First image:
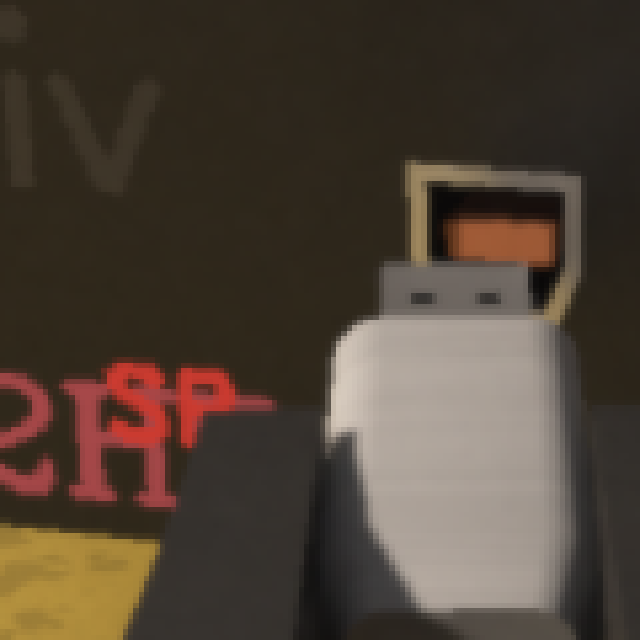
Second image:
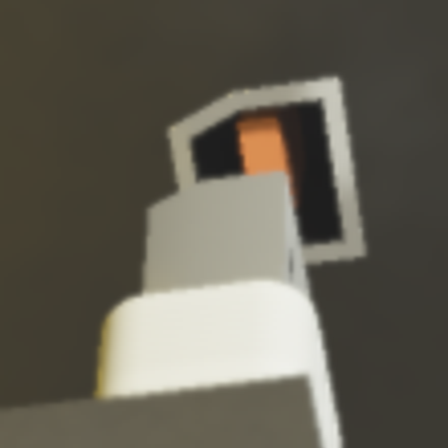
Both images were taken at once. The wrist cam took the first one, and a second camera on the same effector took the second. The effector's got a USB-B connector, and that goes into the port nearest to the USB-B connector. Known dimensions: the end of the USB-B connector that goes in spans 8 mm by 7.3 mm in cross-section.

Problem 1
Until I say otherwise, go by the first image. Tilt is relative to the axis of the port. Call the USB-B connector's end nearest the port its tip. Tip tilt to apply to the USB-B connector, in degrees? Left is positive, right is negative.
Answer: -16°
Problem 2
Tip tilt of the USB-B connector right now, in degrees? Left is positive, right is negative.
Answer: +16°
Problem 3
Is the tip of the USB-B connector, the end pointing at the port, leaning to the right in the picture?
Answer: No
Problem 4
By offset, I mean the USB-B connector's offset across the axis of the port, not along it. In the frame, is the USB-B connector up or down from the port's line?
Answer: It's down from the line in the frame.
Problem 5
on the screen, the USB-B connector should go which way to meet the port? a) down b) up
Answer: b
